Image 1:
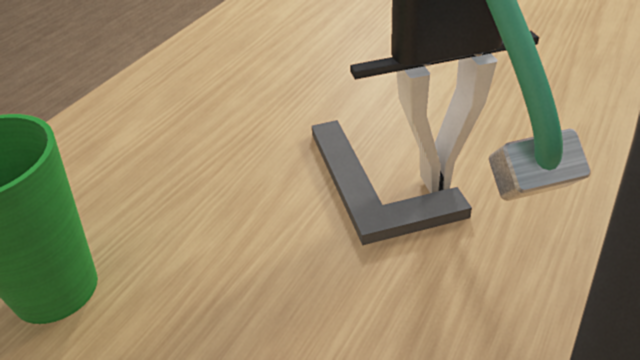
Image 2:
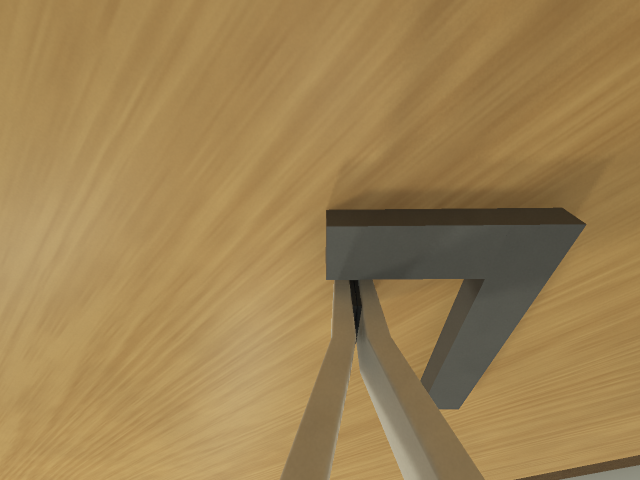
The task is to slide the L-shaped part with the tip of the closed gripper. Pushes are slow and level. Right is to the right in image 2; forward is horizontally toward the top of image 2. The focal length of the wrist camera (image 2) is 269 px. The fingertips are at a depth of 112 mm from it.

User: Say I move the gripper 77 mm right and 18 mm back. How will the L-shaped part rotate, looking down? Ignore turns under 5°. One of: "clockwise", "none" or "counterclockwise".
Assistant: none
